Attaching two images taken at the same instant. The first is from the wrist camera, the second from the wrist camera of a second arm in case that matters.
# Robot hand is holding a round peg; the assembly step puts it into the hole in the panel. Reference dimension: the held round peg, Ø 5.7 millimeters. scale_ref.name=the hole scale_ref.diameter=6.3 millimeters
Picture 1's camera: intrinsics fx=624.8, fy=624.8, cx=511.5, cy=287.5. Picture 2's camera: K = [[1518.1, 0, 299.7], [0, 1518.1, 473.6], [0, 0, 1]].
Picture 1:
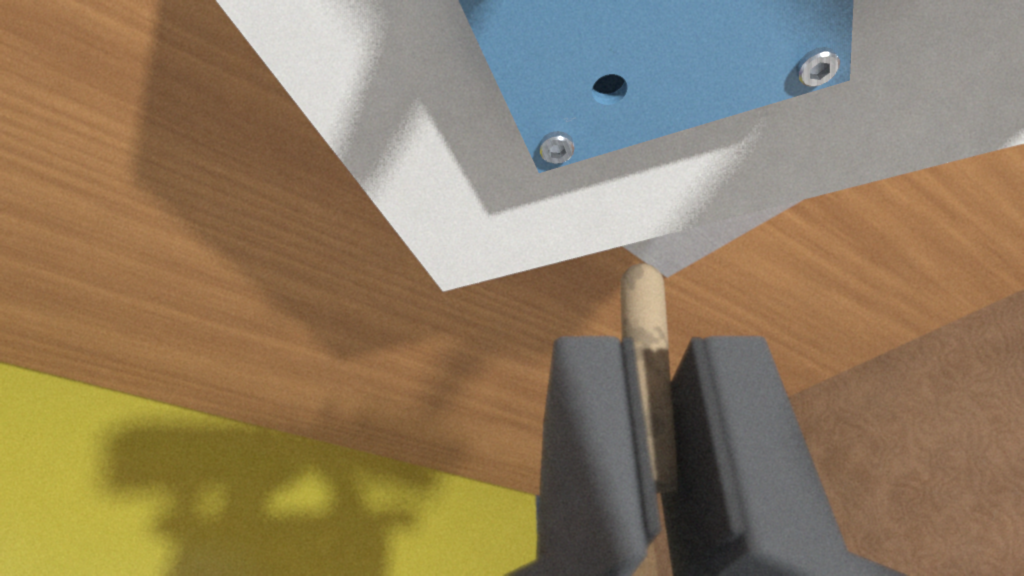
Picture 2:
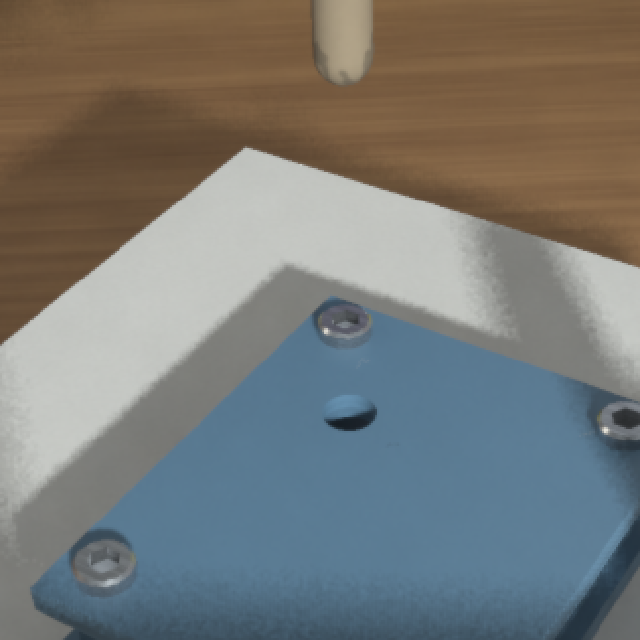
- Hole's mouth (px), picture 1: (609, 89)
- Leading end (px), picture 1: (641, 267)
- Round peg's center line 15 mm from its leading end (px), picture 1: (645, 368)
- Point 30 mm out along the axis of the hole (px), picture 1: (631, 210)
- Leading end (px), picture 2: (344, 83)
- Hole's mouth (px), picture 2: (349, 412)
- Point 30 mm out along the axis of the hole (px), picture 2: (344, 183)
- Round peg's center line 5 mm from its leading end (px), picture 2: (342, 31)
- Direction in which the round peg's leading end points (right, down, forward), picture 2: [0.04, 0.82, 0.57]
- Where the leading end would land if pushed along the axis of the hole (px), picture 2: (350, 412)
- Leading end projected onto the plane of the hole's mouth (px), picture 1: (608, 89)

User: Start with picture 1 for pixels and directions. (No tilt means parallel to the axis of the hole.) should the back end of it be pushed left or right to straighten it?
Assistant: right

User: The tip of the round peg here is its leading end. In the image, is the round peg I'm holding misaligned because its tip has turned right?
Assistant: Yes

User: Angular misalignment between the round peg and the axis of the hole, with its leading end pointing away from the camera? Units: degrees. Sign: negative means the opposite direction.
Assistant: -5.0

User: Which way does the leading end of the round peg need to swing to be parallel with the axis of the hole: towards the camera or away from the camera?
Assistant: Away
